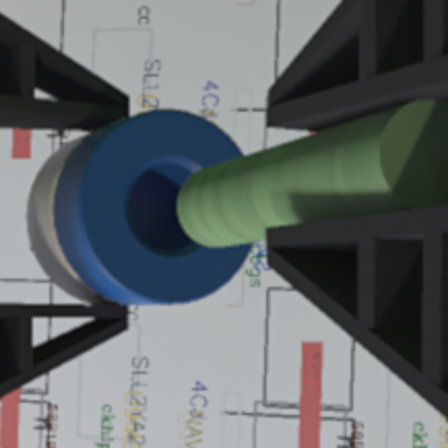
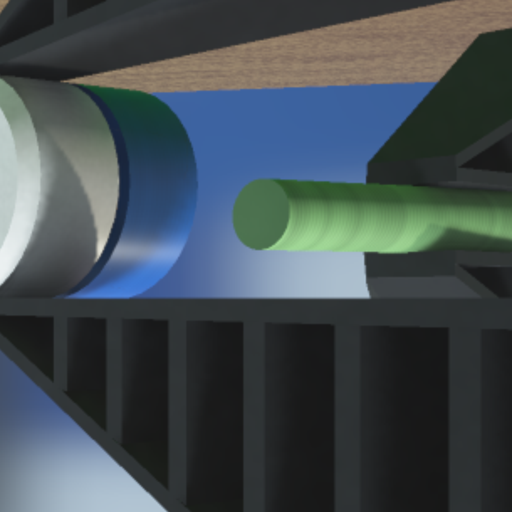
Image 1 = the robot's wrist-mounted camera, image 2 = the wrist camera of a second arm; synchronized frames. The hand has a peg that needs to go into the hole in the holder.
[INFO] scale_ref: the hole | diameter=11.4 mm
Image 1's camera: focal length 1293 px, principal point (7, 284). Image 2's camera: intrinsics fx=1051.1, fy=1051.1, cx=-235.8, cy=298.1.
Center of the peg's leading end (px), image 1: (215, 206)
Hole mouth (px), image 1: (171, 206)
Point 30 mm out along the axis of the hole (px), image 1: (285, 182)
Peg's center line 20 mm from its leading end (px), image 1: (292, 188)
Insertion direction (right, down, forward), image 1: [-0.28, 0.03, 0.96]
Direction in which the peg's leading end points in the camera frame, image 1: [-0.22, 0.03, 0.97]
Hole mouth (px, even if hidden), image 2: (117, 195)
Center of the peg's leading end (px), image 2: (260, 214)
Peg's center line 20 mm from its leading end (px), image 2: (373, 218)
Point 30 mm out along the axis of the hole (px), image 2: (288, 204)
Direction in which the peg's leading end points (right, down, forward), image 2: [-0.93, 0.00, -0.36]
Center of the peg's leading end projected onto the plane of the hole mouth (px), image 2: (139, 208)
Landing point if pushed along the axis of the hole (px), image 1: (146, 220)
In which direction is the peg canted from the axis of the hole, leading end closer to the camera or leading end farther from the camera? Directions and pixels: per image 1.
Farther
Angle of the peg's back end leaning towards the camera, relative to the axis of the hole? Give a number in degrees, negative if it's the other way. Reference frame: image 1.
+4
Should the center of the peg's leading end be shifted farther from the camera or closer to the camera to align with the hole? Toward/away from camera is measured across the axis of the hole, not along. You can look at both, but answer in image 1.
Farther
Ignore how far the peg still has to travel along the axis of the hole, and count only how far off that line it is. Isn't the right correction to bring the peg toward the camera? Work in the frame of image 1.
No
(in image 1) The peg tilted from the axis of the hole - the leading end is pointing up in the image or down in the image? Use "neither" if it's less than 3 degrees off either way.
neither
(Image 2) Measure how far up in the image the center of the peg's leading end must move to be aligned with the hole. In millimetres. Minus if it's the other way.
+1
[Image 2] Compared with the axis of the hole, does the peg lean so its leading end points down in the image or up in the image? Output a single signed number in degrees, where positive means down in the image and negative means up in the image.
+1
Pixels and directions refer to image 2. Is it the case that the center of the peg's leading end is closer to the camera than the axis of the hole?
Yes
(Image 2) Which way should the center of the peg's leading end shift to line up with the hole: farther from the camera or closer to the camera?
Farther
